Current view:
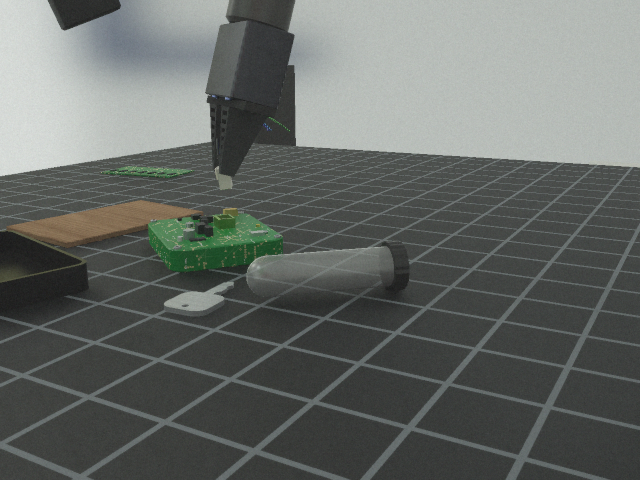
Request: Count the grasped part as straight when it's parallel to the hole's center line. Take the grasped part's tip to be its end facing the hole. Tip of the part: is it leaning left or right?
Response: Right.

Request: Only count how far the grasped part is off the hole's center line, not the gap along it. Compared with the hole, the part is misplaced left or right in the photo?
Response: Right

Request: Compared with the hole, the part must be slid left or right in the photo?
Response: Left
